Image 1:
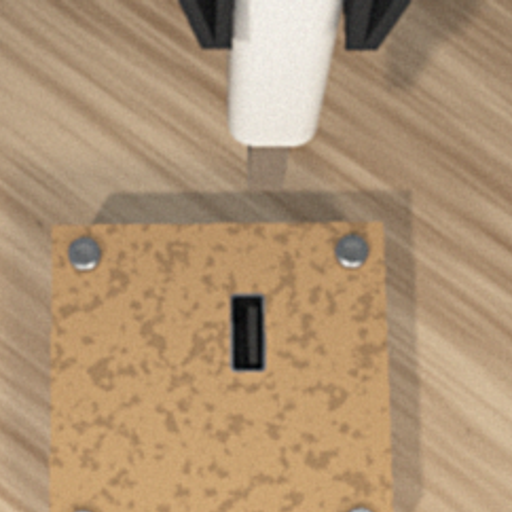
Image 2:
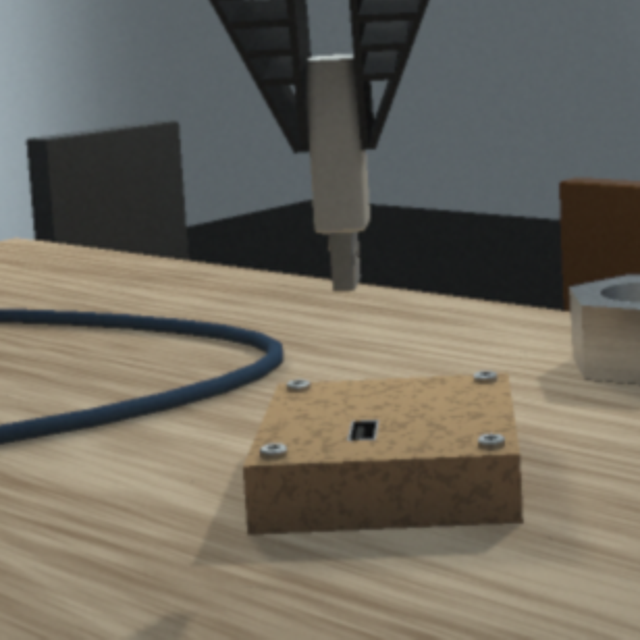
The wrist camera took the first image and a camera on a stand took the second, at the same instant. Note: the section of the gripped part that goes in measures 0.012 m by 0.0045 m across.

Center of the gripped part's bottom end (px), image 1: (264, 146)
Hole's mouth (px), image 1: (247, 332)
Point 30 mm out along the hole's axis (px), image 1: (258, 245)
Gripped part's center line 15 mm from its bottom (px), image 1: (274, 66)
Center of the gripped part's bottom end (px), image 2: (346, 285)
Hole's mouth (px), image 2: (363, 430)
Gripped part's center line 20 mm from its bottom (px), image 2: (340, 186)
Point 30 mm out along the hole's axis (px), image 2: (355, 291)
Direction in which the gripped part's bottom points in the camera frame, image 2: [0.05, 0.99, 0.11]
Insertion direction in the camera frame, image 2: [0.05, 0.99, 0.11]
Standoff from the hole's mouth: 33.8 mm
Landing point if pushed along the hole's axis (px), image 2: (356, 448)
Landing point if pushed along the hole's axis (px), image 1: (251, 267)
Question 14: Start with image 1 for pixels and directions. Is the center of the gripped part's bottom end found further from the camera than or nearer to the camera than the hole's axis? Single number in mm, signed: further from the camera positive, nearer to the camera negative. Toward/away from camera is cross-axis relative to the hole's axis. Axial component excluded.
11.3
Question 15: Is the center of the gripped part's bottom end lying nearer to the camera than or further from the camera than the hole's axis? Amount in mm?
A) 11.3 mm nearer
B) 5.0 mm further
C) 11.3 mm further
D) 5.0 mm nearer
C
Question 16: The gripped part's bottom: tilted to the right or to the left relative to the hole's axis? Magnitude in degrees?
0 deg
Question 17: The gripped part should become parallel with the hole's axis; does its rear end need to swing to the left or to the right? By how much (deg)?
0 deg
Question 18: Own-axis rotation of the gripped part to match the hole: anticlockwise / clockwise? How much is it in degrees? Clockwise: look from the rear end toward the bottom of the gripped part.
1 deg anticlockwise
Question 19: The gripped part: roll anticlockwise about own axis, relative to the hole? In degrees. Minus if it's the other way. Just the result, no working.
-1
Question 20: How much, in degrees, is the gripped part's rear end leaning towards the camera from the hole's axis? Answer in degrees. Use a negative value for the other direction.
0
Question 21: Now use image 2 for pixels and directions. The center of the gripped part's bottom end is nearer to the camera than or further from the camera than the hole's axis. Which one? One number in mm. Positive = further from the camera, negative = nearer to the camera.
-11.2
